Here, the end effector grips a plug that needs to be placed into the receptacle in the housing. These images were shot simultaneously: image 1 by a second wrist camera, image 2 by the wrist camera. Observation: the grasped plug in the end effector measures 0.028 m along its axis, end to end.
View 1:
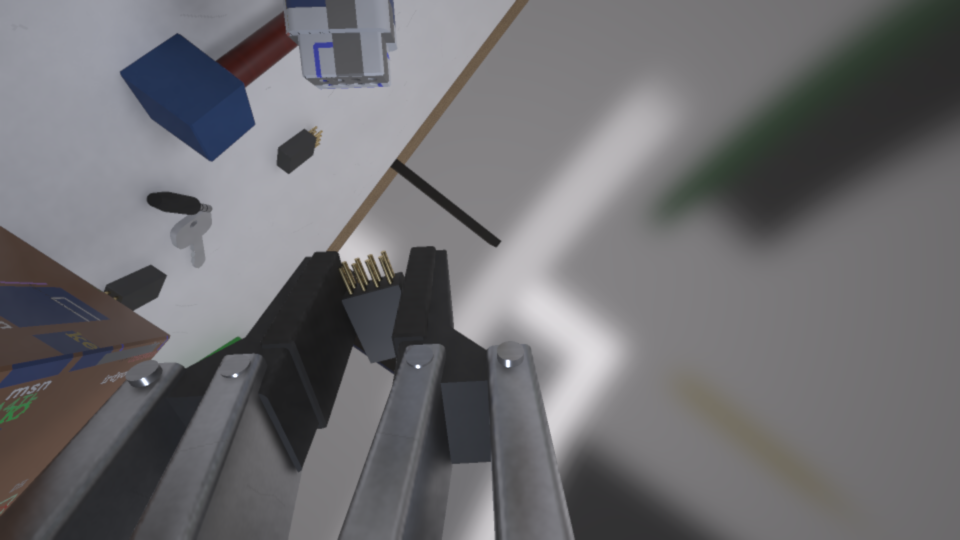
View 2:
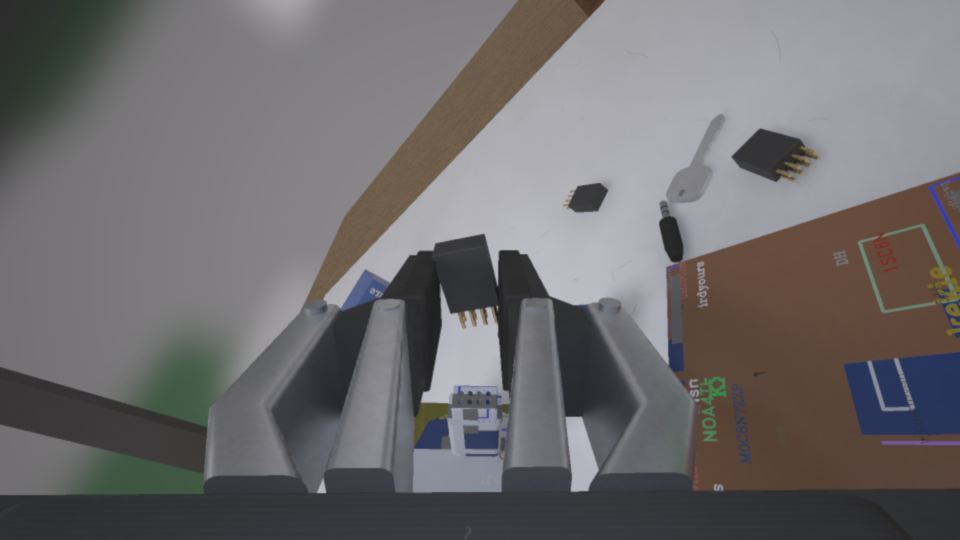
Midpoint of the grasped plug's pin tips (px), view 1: [361, 259]
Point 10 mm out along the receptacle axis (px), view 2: [474, 383]
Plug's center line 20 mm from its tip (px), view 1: [389, 325]
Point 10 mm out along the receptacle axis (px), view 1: [354, 129]
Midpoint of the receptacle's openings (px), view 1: [349, 82]
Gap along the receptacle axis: 40 mm
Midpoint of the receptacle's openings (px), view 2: [474, 397]
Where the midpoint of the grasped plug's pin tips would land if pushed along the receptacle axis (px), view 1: [344, 88]
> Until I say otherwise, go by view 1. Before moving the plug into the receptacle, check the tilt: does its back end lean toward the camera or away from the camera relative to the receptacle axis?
Away
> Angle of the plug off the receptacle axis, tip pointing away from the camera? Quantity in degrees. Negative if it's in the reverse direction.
-10
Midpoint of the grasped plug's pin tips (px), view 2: [480, 321]
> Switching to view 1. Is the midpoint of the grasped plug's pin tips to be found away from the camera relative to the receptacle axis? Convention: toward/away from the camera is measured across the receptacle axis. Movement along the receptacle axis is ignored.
Yes
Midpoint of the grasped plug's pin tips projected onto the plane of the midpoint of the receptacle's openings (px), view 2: [481, 387]
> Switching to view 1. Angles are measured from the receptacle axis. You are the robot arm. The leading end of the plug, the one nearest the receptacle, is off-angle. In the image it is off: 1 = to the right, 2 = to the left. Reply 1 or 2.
2
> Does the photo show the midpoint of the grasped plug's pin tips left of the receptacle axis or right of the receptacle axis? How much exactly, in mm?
Left, 1 mm
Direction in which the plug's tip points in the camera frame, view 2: [0.22, 0.84, 0.49]
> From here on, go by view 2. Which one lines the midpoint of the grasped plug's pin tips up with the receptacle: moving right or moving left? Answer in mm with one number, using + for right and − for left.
-3
